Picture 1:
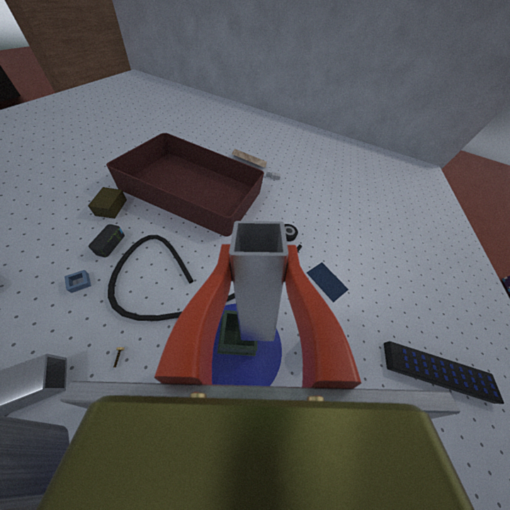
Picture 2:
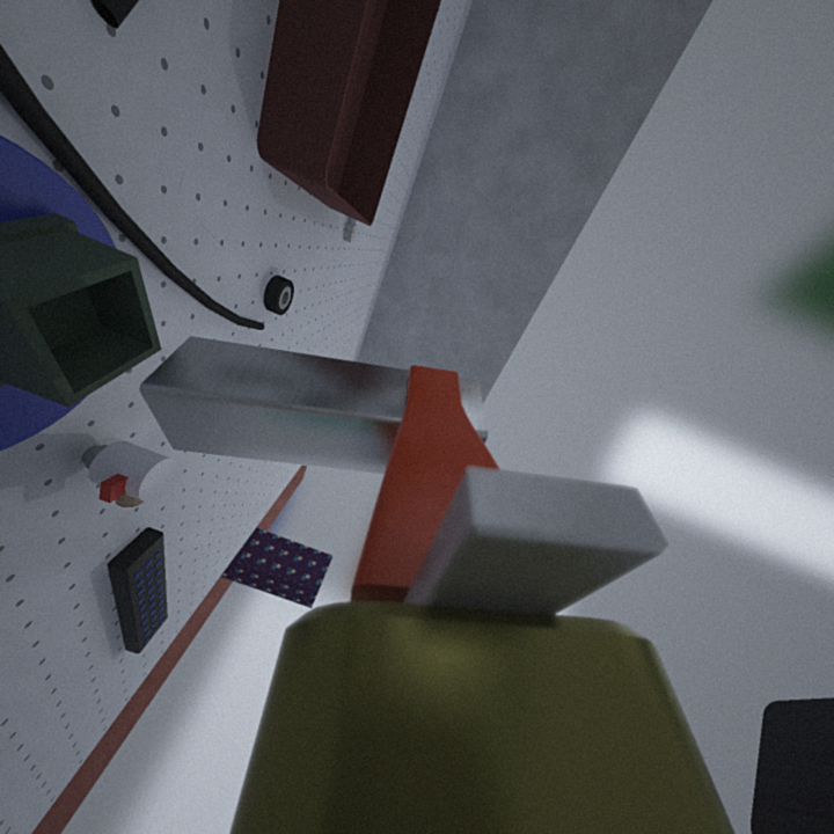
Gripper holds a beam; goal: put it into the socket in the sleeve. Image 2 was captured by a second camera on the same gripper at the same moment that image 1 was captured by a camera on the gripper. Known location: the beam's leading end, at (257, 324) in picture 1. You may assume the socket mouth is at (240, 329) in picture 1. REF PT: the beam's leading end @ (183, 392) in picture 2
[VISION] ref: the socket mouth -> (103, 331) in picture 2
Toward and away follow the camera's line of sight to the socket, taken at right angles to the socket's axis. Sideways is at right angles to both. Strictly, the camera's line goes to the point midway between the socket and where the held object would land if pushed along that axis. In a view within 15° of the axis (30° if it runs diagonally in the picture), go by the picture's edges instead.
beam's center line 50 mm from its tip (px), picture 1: (258, 293)
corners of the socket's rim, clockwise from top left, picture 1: (227, 313), (255, 315), (254, 346), (223, 344)
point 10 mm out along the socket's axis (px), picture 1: (241, 326)
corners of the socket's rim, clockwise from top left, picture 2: (26, 308), (131, 270), (153, 346), (74, 393)
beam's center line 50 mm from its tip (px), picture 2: (327, 412)
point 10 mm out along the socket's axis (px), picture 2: (134, 344)
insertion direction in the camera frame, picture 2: [-0.92, -0.38, -0.08]
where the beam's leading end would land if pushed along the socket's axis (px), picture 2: (115, 366)
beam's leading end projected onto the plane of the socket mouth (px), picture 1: (253, 330)
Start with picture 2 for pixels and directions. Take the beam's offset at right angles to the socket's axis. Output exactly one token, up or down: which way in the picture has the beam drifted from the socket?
down
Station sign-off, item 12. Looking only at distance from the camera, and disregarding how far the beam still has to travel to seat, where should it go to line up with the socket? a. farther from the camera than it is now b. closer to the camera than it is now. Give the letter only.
b
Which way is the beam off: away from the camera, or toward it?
away
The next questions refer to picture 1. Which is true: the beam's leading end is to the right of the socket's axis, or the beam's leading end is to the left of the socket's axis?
right
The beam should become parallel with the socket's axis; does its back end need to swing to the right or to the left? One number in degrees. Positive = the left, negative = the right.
-13
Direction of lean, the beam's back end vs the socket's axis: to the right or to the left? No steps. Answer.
left
